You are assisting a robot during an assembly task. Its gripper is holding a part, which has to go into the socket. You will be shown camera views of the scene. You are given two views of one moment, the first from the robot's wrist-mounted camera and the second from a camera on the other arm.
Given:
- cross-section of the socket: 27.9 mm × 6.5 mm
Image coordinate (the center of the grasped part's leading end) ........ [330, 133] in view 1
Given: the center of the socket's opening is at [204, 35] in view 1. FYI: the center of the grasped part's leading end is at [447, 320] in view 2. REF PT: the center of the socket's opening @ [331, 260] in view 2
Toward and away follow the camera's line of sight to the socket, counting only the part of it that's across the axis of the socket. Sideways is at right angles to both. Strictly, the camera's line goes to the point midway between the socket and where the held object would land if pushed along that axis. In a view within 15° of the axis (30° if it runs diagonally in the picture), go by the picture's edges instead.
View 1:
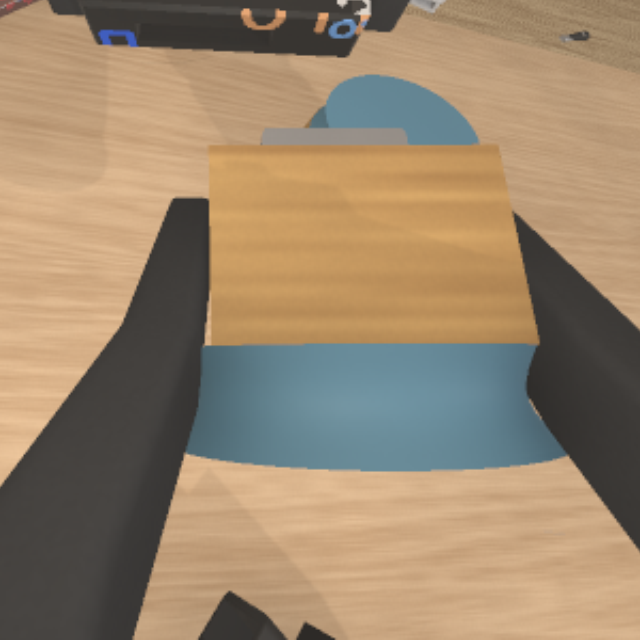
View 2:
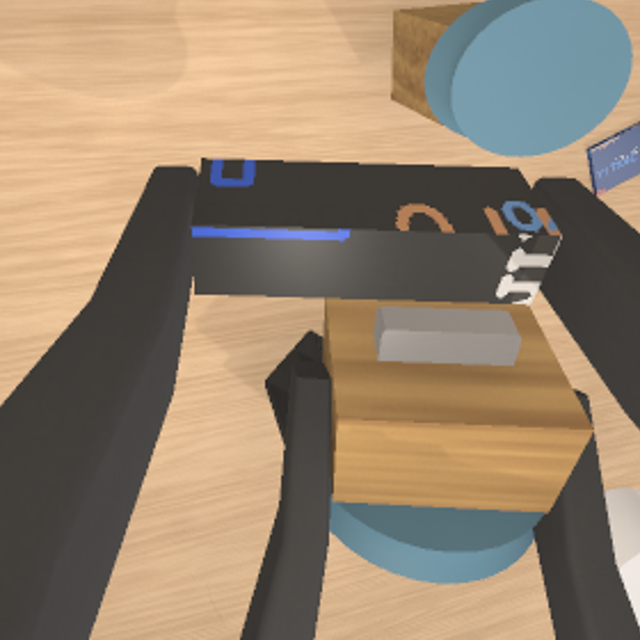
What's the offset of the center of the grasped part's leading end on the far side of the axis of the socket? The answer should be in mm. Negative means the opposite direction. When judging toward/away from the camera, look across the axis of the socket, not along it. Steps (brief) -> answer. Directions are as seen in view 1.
View 1: leading end at [330, 133], socket at [204, 35]
View 2: leading end at [447, 320], socket at [331, 260]
Let g be the gap along the axis, d the offset away from view 1's camera, and s the offset to the right in view 1
s ≈ 25.7 mm
In view 1 it looks 17.2 mm out along the axis: 0.85 g + 0.51 d - 0.08 s = 17.2
In view 2 it looks 6.9 mm out along the axis: 0.67 g - 0.74 d - 0.1 s = 6.9
Solving: g = 19.7 mm, d = 5.0 mm
Final answer: 5.0

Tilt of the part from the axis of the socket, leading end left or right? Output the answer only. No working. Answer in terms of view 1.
left

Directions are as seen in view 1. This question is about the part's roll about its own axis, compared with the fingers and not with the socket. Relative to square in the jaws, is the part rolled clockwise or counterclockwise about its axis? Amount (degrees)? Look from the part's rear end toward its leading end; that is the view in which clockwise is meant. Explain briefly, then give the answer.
Across its leading end, its midline runs from [264, 133] to [396, 133]
Square in the fingers, that would run from [264, 133] to [396, 133]
So it's rolled about 0°
Final answer: 0°

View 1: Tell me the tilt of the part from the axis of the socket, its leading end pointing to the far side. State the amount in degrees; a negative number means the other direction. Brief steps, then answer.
If it were straight, the part would be seen about 70° from end-on
It's seen about 66° from end-on
Its rear end leans 70 - 66 = 4° to the near side, so its leading end points to the far side
Final answer: 4

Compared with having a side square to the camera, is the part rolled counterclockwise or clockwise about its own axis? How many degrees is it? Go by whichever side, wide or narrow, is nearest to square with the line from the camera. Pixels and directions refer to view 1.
clockwise, 13°
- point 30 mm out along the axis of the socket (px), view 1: [194, 176]
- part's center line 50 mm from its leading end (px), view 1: [359, 429]
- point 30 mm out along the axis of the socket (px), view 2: [316, 358]
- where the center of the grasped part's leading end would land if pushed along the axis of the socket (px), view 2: [470, 253]
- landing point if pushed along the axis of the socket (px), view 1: [327, 47]

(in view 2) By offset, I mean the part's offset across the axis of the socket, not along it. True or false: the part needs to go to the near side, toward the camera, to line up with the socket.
True

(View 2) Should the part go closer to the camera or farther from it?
Closer

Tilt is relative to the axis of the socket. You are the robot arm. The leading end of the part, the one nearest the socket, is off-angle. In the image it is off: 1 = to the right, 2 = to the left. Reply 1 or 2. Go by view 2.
2

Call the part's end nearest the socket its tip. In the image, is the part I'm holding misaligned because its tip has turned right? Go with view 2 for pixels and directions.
No
